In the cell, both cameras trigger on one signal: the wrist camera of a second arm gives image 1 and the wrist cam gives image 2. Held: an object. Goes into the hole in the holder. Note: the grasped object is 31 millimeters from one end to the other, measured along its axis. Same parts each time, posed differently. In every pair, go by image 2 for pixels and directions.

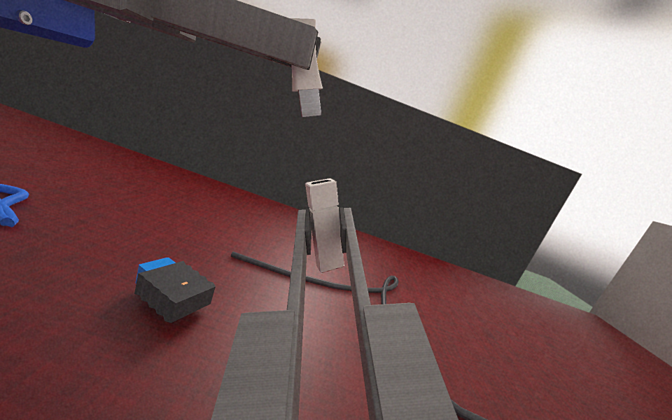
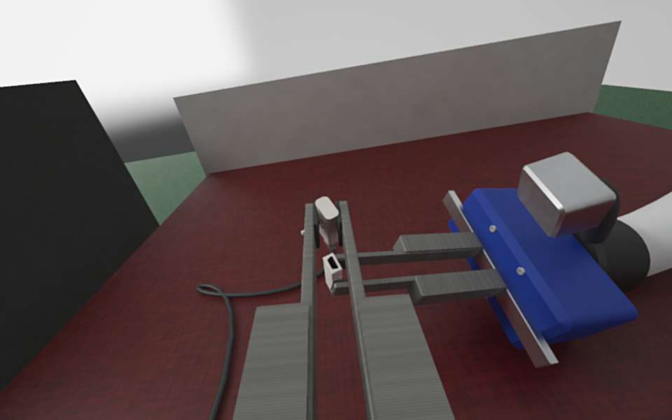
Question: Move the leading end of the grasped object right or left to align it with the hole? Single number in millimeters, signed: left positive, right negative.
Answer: -0.9
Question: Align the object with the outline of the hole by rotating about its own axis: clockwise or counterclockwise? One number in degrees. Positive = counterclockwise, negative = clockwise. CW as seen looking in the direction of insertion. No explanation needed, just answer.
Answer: -4
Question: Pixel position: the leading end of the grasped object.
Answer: (329, 243)
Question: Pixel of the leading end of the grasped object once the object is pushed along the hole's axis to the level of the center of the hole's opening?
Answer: (330, 264)
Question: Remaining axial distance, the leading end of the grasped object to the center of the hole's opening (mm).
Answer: 25.8 mm

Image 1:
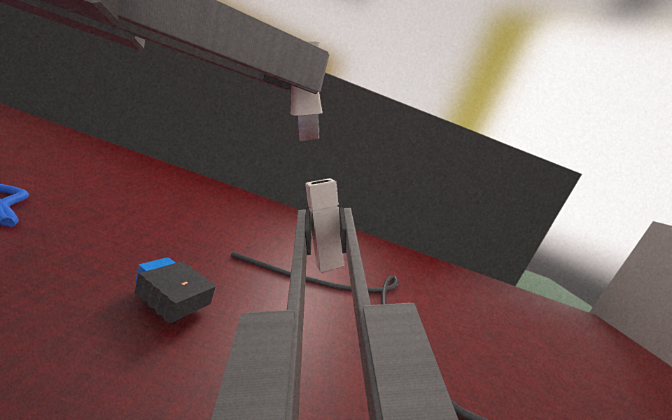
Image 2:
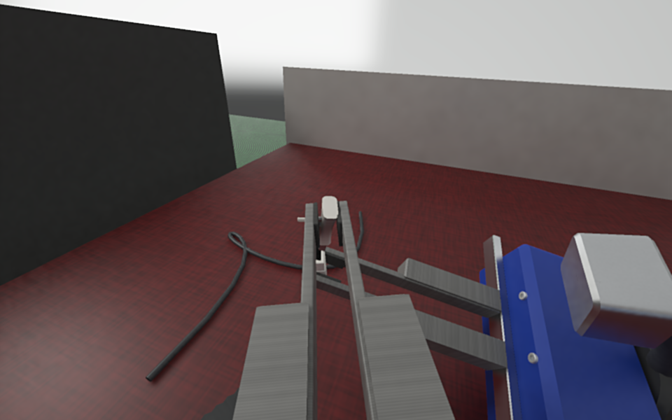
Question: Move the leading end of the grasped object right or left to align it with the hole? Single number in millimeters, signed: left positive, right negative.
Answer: 2.6
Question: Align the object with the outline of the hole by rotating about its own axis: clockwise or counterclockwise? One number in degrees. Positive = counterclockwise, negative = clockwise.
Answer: -2
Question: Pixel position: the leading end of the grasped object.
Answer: (321, 244)
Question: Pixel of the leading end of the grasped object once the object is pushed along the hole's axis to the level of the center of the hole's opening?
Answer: (323, 259)
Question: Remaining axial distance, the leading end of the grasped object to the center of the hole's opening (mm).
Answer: 17.8 mm

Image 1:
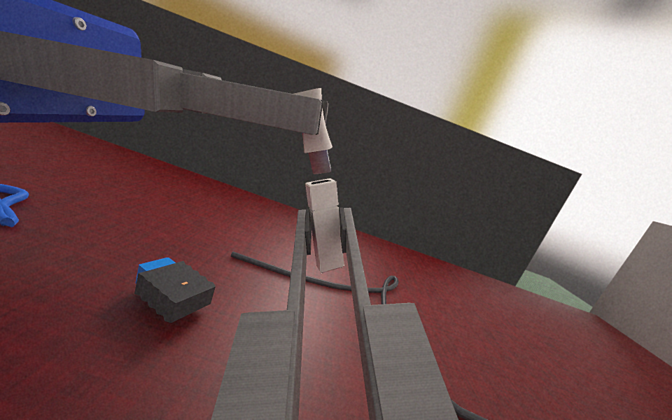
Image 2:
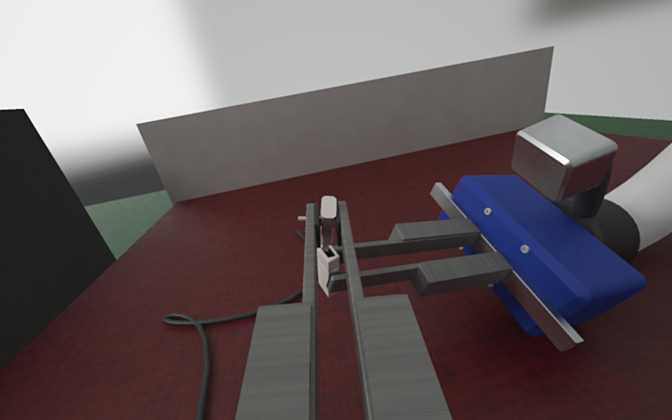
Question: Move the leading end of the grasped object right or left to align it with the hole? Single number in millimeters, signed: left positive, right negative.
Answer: -1.0
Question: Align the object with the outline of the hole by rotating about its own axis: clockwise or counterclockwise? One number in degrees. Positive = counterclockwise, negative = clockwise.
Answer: 35
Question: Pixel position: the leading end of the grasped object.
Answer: (325, 244)
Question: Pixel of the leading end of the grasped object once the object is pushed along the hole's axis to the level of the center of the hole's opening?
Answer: (325, 249)
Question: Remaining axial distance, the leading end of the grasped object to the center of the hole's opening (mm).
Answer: 3.7 mm

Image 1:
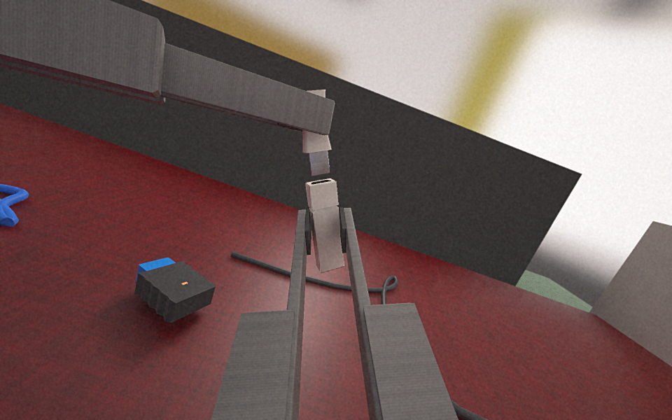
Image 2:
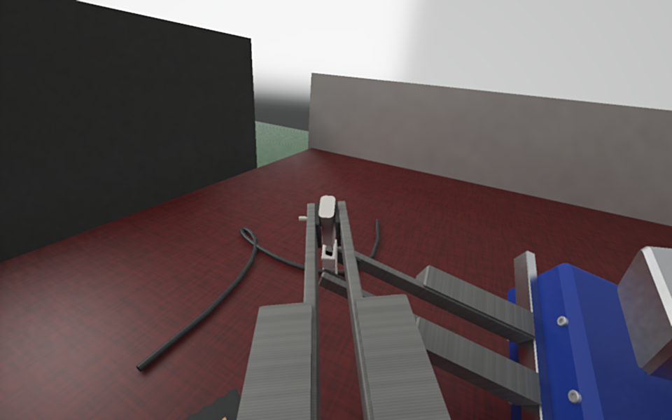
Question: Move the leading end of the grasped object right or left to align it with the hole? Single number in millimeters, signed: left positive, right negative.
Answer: 0.3
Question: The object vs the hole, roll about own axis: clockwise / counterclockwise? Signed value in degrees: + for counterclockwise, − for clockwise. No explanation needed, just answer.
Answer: 0
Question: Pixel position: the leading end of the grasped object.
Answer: (329, 245)
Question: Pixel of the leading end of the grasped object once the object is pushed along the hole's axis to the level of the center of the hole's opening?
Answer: (329, 248)
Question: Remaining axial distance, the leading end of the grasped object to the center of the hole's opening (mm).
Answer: 3.5 mm
